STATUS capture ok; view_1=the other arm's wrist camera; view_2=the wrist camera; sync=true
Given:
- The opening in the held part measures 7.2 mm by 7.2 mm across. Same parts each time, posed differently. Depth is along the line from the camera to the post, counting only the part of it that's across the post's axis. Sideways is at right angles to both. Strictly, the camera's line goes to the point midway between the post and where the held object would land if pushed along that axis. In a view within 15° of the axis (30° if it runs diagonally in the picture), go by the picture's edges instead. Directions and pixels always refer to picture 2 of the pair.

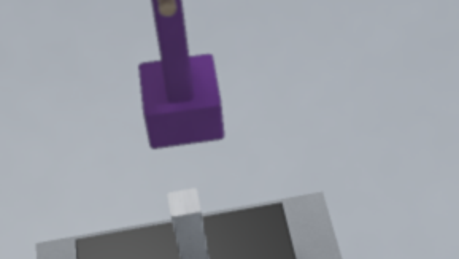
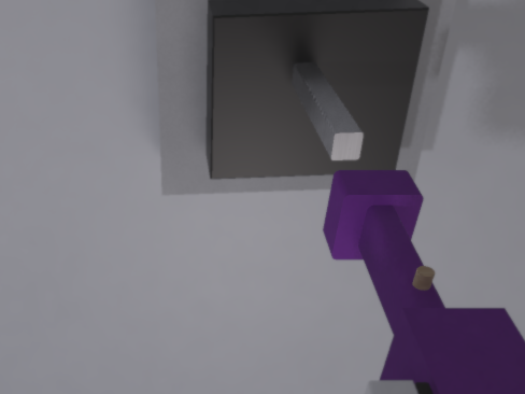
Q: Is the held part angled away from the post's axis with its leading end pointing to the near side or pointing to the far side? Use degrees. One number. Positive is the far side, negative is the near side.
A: -2

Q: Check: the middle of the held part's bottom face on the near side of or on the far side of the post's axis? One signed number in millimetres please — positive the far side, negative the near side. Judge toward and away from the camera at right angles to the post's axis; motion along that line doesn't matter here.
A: -2

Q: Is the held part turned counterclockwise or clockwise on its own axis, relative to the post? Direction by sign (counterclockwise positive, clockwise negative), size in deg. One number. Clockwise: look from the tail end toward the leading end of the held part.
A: -2

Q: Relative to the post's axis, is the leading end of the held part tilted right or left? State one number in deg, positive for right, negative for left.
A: 3

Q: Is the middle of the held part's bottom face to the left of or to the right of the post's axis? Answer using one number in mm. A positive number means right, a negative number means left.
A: -3

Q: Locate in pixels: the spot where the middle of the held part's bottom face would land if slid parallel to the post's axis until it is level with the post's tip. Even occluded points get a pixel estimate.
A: [333, 146]

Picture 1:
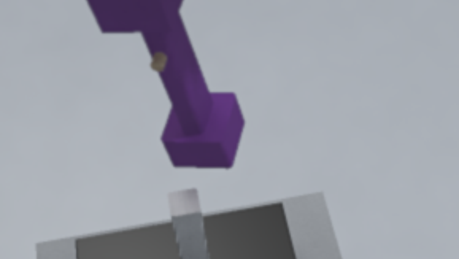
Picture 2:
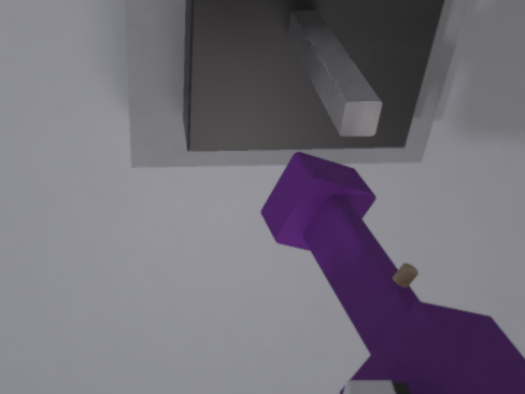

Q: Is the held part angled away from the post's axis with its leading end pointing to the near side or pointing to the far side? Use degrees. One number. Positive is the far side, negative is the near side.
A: -7

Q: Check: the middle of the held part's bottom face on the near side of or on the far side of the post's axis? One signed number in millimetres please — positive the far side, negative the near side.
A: 8

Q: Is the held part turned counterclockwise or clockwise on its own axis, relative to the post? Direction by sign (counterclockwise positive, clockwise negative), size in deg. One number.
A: -22

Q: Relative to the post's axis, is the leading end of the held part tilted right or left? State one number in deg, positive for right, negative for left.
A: -6

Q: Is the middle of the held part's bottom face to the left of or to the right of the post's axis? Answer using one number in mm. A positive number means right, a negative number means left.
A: -14

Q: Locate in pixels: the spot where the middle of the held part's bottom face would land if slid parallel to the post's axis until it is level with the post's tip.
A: [305, 187]

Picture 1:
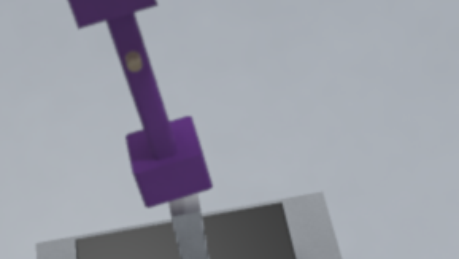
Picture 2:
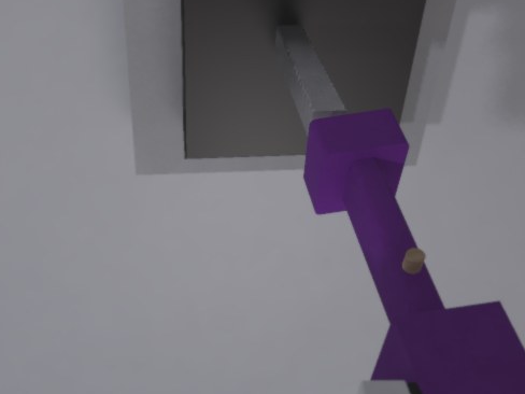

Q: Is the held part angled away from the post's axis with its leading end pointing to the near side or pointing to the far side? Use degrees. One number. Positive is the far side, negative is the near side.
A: -15

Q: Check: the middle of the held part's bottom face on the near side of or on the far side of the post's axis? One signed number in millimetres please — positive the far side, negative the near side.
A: -1

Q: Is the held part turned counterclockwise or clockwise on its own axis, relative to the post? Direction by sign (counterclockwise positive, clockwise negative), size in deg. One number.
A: 4

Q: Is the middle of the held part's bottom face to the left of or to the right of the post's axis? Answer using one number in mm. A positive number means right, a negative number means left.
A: 1

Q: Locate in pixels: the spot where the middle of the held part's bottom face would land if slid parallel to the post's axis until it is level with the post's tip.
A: [333, 120]
